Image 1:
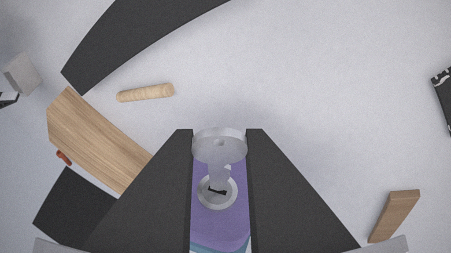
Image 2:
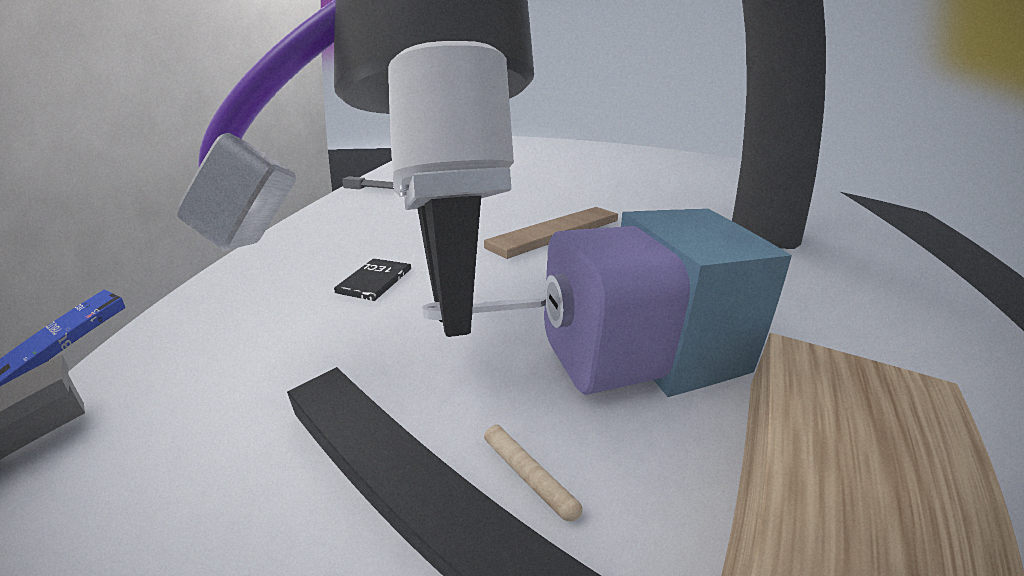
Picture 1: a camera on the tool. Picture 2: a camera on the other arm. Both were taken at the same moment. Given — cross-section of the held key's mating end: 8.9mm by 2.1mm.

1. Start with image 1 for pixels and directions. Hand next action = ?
Tilt the held key's back end 2 deg away from the viewer, pivoting on its tip. Roll it 19 deg clockwise, as seen from its back end. Shift the held key 1.3 mm to the left. Then slide it straight in.
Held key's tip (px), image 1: (220, 188)
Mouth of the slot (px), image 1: (217, 190)
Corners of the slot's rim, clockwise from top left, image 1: (209, 185), (227, 191), (225, 195), (207, 190)
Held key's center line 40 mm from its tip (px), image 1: (219, 142)
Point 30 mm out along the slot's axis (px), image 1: (216, 159)
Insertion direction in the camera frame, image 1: [-0.02, 0.63, 0.78]
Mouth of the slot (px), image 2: (553, 301)
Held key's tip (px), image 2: (544, 301)
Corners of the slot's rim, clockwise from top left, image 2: (549, 292), (558, 304), (557, 310), (549, 298)
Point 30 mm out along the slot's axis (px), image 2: (475, 311)
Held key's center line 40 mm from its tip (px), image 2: (439, 310)
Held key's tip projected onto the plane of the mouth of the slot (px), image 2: (552, 300)
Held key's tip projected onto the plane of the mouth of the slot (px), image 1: (220, 190)
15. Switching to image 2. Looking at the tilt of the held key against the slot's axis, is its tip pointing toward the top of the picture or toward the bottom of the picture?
Down
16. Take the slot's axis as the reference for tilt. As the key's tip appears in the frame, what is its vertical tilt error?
Tip tilted down
